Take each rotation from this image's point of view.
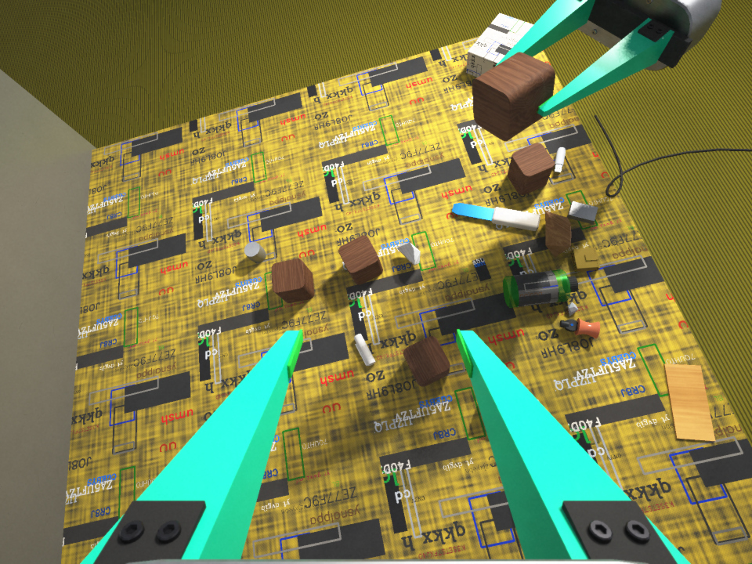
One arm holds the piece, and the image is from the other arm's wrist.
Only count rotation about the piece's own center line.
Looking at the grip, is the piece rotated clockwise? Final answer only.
no
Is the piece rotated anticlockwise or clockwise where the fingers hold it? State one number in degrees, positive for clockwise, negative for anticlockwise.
-13
